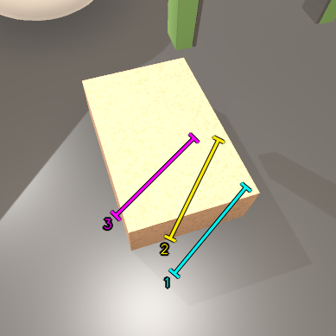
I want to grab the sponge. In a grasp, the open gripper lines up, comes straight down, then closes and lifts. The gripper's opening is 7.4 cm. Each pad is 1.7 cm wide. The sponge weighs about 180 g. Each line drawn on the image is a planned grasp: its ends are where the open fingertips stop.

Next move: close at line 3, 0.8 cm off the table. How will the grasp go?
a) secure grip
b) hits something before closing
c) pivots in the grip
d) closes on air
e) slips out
b
